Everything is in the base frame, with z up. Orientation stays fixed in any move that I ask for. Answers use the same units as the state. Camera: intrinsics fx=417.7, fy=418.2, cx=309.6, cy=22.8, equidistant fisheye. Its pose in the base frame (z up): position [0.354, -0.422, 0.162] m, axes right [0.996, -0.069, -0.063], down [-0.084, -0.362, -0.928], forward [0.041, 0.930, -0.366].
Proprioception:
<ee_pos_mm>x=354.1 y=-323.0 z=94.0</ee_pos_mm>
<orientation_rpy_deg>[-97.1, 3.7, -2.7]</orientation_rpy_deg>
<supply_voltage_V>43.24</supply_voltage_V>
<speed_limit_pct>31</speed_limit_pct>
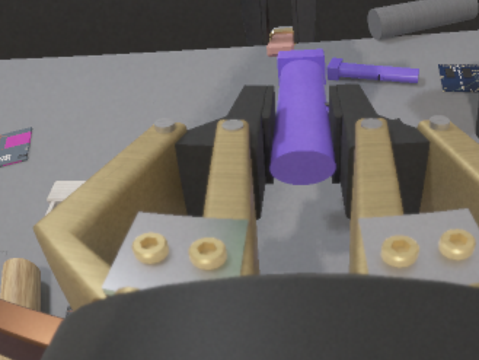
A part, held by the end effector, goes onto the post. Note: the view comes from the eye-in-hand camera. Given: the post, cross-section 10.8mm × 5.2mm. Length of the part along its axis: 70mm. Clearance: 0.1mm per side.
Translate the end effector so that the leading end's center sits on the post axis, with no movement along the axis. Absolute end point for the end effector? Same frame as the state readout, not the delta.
x=346.4 y=-321.2 z=99.4
